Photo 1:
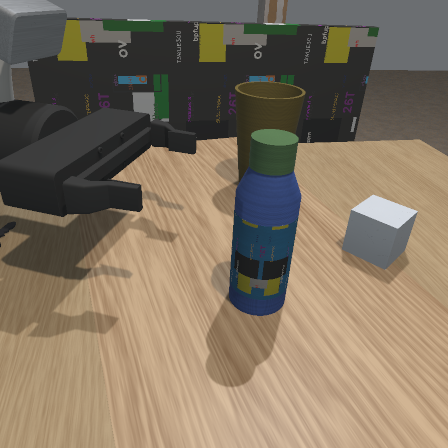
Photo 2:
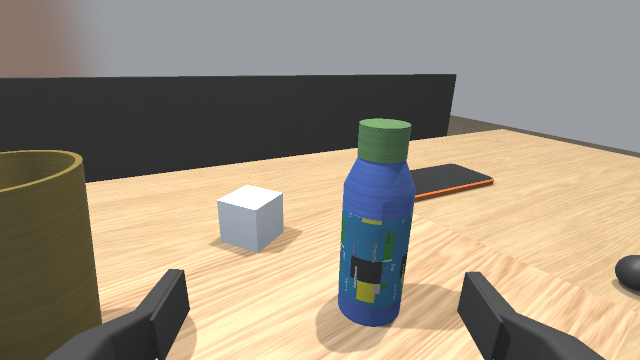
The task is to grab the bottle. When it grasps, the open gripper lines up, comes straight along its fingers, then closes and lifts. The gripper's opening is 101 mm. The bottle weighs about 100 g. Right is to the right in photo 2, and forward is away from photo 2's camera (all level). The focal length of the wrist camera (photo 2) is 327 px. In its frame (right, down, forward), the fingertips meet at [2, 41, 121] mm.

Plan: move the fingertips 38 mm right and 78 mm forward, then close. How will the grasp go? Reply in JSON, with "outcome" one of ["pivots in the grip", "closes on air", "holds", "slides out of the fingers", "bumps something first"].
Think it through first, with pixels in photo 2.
Open fingertips: [301, 201] and [470, 204]
Their height above the table: 77 mm
Way in: clear.
The fingers overlap it by 18 mm from their tips.
Width at the pads: 41 mm
Once gripped, the pads press on it about 10° from head-on.
Weight: about 100 g
Center of mass: [374, 233]
The pads can hold that.
Answer: {"outcome": "holds"}

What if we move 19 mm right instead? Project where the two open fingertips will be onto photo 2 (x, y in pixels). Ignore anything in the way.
[238, 290] and [511, 292]

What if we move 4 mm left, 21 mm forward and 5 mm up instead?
[195, 247] and [433, 249]

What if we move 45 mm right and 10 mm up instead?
[312, 269] and [590, 271]

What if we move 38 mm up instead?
[172, 193] and [480, 198]

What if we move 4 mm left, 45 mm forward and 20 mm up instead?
[209, 191] and [422, 194]

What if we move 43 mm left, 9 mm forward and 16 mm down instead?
[96, 305] and [342, 306]

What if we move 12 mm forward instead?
[199, 268] and [448, 271]

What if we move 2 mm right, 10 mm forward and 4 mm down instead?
[203, 280] and [453, 282]
